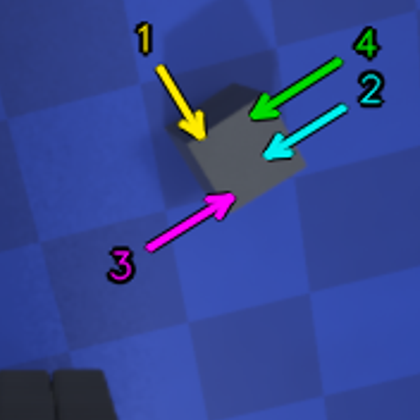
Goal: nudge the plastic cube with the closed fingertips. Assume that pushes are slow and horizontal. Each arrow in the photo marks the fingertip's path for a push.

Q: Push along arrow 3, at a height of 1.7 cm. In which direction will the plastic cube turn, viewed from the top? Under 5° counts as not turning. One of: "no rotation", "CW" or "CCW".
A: CCW
